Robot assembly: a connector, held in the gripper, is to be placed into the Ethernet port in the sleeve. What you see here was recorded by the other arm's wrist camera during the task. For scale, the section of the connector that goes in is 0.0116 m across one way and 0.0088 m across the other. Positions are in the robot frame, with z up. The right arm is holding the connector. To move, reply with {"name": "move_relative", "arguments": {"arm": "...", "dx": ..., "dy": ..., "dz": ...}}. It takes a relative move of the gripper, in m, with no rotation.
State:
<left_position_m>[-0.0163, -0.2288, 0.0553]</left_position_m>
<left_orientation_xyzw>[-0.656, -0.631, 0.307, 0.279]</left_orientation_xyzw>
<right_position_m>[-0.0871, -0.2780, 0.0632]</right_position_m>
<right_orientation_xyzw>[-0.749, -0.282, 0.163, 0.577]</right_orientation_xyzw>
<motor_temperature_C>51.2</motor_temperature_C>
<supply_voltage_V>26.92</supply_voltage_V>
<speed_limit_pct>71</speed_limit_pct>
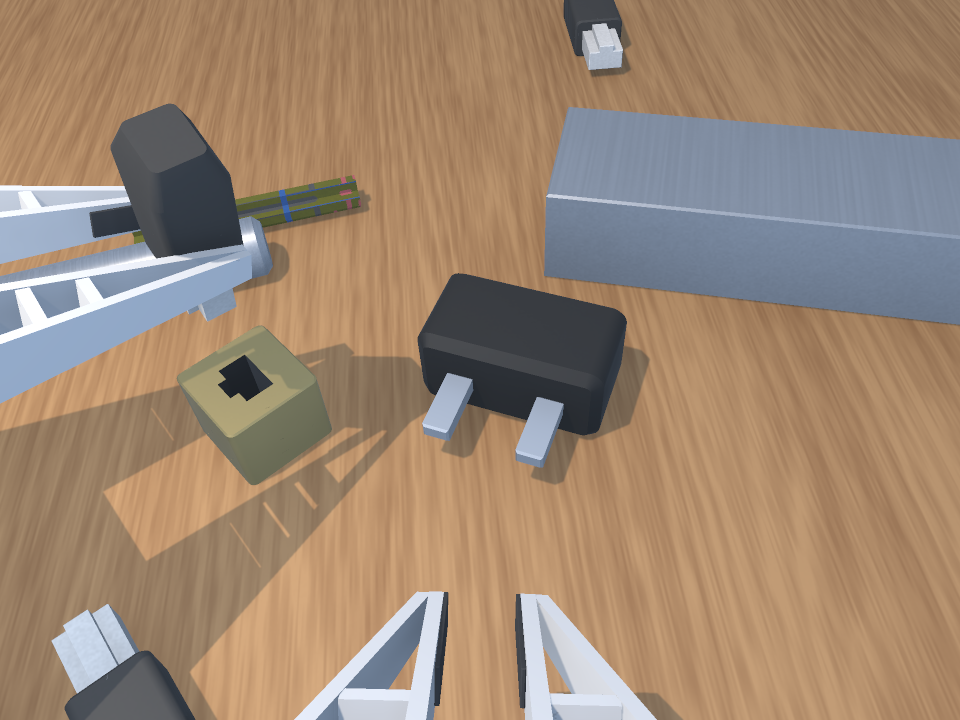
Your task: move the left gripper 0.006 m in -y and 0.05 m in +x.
{"name": "move_relative", "arguments": {"arm": "left", "dx": 0.0500, "dy": -0.0060, "dz": 0.0000}}
